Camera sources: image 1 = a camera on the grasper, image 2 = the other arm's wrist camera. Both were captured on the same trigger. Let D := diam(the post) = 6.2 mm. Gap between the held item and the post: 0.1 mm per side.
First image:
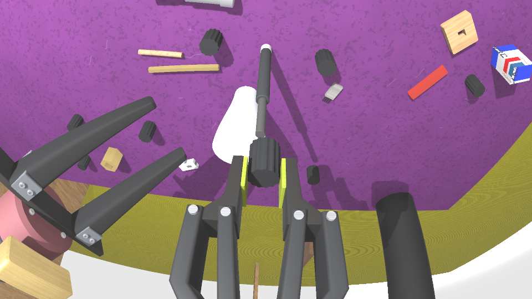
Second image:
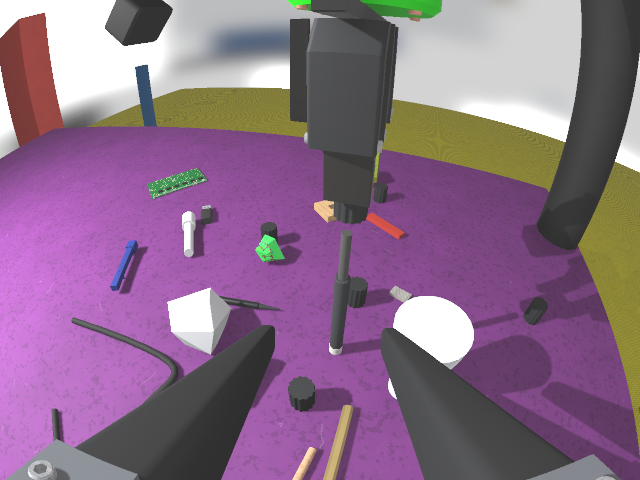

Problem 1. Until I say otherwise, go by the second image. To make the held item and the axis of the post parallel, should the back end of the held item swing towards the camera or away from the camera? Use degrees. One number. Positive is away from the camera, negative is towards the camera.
0
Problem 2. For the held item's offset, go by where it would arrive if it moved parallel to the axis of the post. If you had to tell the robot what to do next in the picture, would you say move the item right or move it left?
I'd say move it left.
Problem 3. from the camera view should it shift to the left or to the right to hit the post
to the left
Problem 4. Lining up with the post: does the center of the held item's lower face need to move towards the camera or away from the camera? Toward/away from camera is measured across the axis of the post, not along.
towards
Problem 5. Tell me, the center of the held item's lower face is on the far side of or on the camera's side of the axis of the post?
far side
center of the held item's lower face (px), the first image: (265, 147)
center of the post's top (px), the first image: (260, 134)
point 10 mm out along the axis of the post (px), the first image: (259, 146)
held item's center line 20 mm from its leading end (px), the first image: (263, 174)
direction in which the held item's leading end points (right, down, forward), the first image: [0.03, -0.75, 0.66]
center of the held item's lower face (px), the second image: (350, 214)
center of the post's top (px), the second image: (346, 232)
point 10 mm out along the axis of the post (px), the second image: (348, 217)
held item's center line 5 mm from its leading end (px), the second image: (350, 206)
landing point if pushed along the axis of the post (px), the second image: (348, 229)
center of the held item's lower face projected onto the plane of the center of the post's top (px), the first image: (265, 135)
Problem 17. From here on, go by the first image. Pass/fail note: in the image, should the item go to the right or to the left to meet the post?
To the left
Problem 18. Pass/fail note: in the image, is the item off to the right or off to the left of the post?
Off to the right
